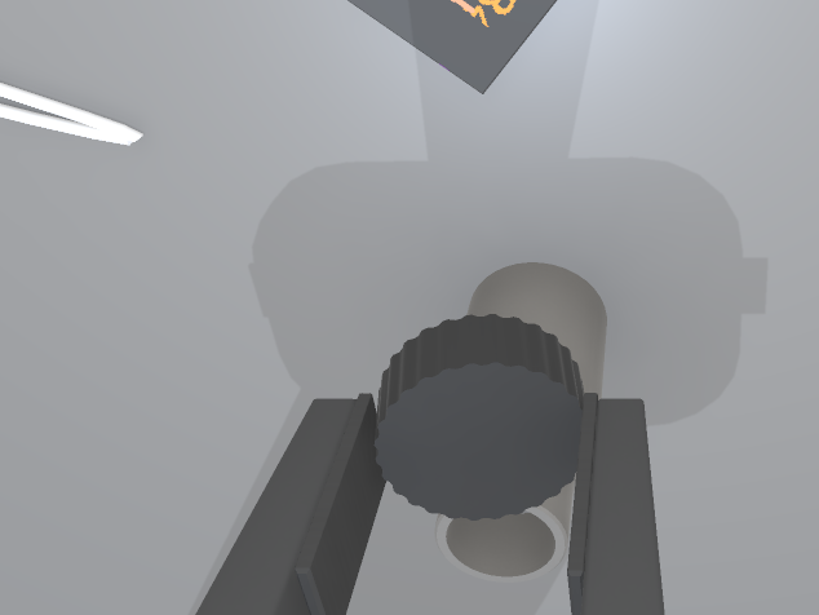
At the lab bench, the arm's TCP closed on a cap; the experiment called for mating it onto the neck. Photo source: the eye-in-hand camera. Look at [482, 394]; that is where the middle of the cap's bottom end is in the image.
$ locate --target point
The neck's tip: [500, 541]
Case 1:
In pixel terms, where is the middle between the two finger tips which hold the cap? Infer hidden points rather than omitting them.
[483, 430]
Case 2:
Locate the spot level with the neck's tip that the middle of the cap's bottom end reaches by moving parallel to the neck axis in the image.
[486, 375]
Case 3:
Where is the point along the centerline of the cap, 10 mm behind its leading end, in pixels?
[484, 438]
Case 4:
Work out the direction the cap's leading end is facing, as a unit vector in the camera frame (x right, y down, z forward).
[-0.14, -0.53, 0.83]
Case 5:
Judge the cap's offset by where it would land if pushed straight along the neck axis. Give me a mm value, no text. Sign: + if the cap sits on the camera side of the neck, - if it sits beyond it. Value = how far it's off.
41.9
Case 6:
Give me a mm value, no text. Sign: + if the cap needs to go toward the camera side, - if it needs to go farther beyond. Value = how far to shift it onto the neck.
-41.9
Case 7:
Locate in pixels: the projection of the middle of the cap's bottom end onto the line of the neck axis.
[497, 562]
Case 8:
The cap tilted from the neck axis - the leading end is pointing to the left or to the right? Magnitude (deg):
left, 10°
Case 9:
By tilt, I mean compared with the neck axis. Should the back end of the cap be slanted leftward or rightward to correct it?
It should be slanted leftward.
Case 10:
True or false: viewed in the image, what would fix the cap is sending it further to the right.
True
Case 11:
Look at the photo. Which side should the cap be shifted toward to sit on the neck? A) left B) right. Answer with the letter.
B
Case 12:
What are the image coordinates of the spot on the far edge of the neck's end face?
[492, 581]
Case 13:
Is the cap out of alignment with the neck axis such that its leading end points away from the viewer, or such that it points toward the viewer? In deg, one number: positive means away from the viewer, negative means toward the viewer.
3
